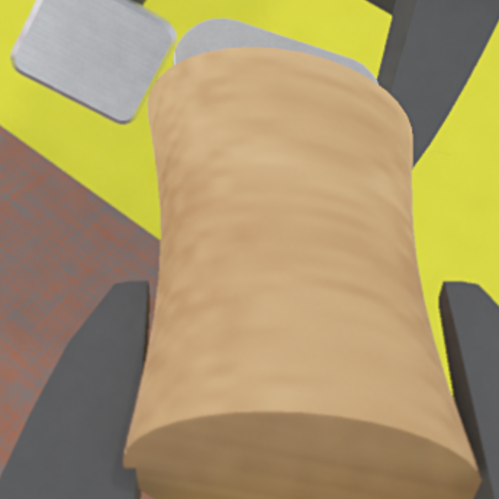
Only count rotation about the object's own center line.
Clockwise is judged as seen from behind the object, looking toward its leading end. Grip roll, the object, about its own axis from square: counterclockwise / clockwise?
Clockwise

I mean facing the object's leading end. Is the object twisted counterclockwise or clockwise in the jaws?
Counterclockwise

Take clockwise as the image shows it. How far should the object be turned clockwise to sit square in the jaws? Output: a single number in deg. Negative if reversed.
-22

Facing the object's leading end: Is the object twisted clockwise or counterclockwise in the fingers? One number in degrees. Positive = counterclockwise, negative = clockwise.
+22
